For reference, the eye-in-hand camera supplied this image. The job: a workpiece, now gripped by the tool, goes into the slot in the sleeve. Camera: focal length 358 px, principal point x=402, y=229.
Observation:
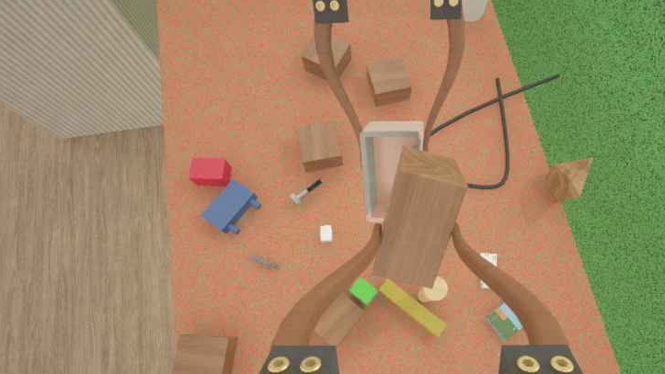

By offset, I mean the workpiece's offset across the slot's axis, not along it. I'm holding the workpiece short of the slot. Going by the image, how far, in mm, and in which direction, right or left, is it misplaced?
17.8 mm, right
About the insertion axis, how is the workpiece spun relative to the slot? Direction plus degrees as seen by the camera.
CW 15.8°
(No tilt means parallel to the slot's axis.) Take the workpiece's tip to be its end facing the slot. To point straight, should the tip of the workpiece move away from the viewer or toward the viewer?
toward
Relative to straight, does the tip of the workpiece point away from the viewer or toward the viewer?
away
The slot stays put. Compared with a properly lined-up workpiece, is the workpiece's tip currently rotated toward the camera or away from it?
The tip is rotated 4.4° away from the camera.
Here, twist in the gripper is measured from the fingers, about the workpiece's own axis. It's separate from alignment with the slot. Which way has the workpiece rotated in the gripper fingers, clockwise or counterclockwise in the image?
Clockwise
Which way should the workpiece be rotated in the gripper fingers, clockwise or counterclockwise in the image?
Counterclockwise
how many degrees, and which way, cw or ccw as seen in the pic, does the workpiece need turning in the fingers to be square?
16.3° ccw
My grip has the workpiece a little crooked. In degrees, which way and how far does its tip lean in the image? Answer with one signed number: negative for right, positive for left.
2.6°
